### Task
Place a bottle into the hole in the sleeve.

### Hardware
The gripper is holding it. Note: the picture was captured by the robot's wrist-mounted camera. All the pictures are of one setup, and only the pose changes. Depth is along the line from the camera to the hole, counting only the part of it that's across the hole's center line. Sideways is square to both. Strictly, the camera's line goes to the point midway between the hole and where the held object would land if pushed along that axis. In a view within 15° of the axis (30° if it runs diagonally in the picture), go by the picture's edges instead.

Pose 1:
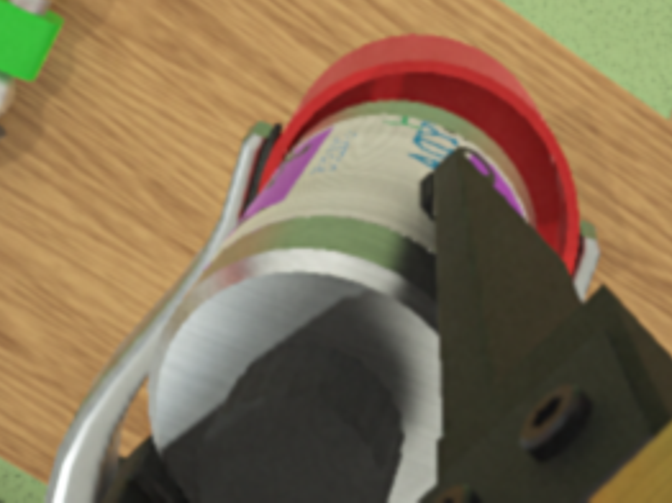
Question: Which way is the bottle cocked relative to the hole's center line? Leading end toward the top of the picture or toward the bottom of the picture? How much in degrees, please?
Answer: up, 10.5°

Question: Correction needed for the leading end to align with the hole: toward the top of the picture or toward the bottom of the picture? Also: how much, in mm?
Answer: down, 1 mm

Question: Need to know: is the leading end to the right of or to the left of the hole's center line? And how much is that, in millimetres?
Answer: left, 2 mm

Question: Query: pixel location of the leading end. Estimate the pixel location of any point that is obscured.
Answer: (403, 225)

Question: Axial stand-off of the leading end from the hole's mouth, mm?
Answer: Can't tell exactly from nearly end-on: probably 0 to 19 mm. A side view would help.

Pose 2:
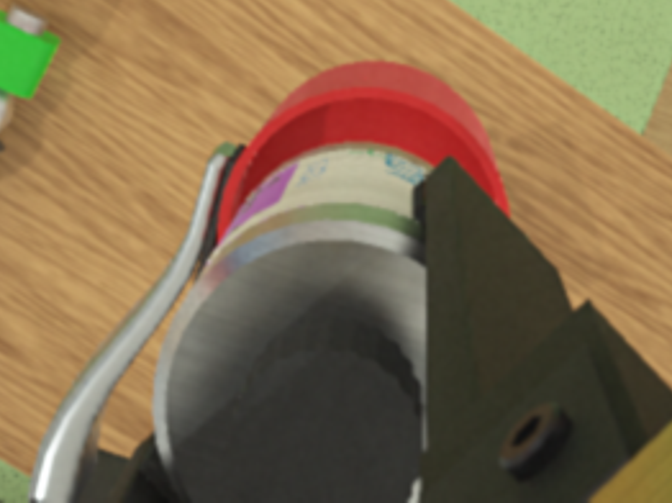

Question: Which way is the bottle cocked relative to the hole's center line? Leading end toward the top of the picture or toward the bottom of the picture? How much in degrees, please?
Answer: 0.0°

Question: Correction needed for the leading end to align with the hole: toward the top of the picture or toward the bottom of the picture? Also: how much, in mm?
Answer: 0 mm

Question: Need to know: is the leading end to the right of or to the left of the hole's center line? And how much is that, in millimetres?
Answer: 0 mm

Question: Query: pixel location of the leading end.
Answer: (357, 274)

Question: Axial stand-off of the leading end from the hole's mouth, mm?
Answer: Can't tell exactly from nearly end-on: probably 15 to 42 mm. A side view would help.

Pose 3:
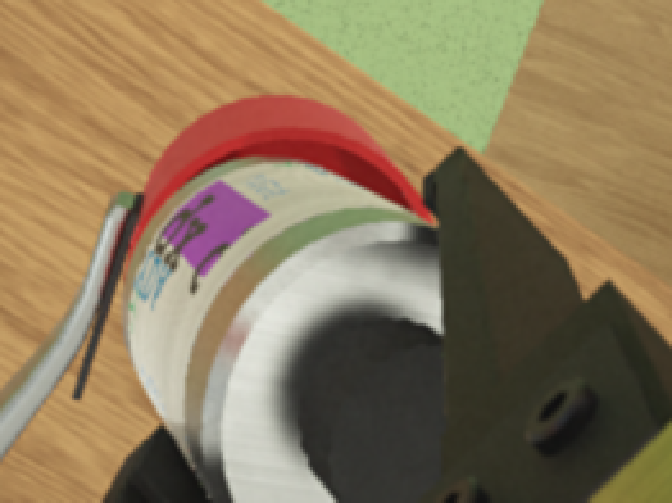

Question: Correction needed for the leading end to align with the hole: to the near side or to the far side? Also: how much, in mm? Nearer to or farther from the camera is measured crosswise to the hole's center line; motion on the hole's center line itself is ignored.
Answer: far side, 3 mm

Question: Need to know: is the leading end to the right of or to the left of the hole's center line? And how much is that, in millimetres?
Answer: left, 5 mm

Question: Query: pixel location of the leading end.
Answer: (256, 291)

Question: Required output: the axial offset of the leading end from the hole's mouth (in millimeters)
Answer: 9 mm

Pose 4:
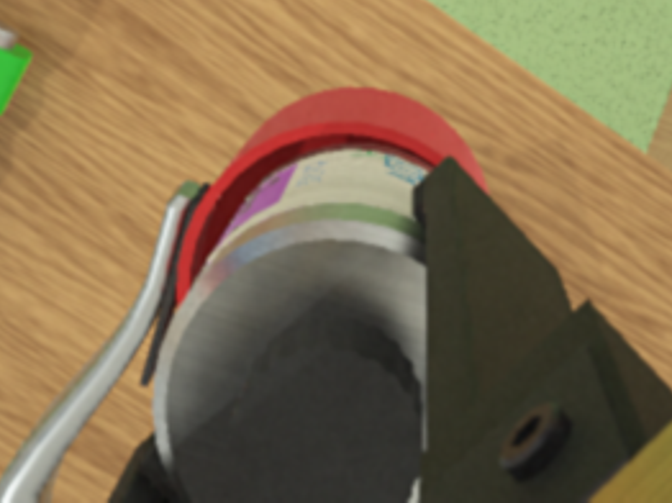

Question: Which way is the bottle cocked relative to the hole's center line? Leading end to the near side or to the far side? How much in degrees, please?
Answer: far side, 0.1°

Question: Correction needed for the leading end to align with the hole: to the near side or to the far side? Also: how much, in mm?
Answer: far side, 3 mm

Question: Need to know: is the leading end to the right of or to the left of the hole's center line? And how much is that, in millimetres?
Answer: right, 2 mm

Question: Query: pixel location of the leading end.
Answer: (356, 275)

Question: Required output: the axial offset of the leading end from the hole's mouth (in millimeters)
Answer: 0 mm

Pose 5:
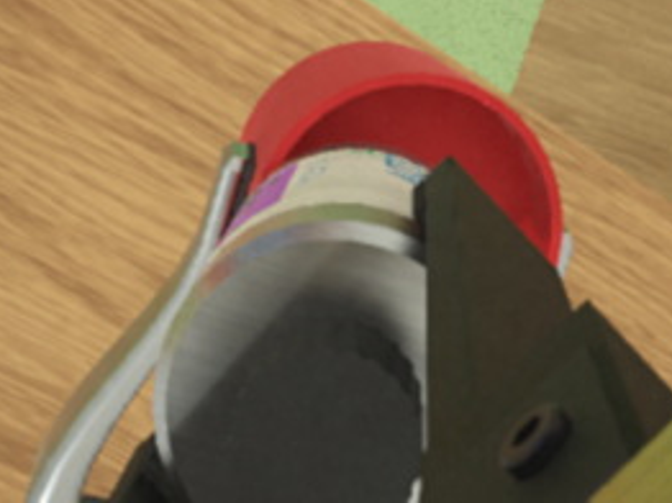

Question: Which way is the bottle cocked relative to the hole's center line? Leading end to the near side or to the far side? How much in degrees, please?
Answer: far side, 7.5°

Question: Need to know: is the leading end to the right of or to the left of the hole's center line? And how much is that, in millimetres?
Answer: left, 12 mm

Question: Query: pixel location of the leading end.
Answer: (357, 274)

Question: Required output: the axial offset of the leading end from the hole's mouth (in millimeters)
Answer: 5 mm

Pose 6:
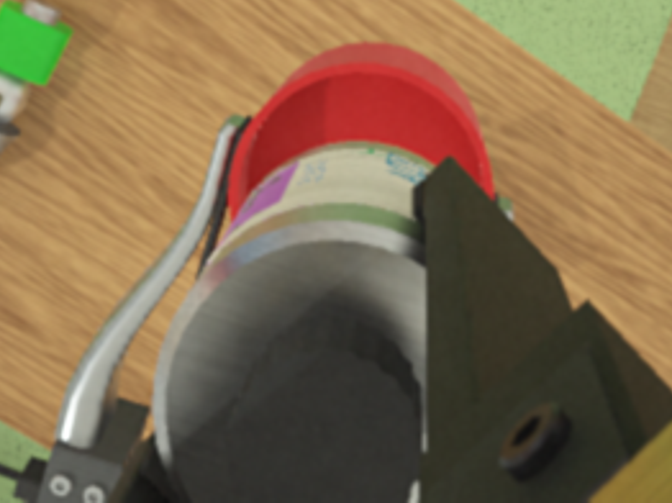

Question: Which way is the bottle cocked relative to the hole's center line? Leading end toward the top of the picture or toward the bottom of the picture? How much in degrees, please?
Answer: up, 0.2°

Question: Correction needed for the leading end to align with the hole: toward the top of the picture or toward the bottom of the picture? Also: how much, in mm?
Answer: up, 2 mm

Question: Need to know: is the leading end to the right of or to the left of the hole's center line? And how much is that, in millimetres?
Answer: right, 2 mm

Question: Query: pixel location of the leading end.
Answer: (358, 273)

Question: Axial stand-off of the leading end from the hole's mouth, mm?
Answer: Can't tell exactly from nearly end-on: probably 41 to 70 mm. A side view would help.

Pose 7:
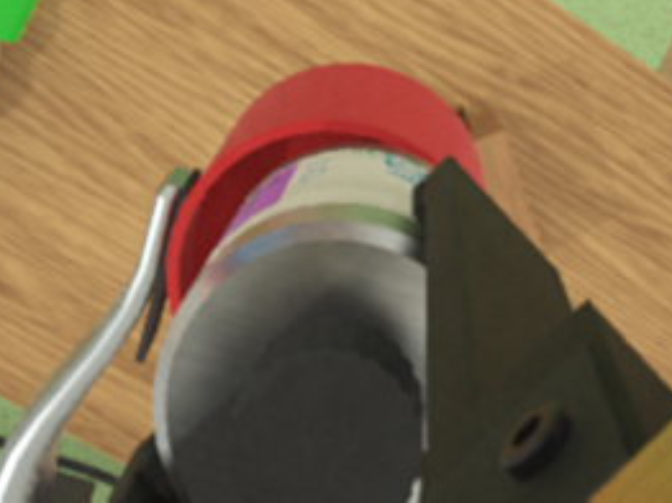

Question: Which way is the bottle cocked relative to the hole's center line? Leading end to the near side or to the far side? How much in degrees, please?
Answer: far side, 5.9°

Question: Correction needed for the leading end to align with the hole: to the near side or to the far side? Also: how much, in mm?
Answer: far side, 3 mm

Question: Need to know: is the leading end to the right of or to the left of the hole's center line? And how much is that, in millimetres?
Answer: right, 5 mm

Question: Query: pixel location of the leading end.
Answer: (357, 274)

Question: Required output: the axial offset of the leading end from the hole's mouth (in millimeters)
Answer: 2 mm
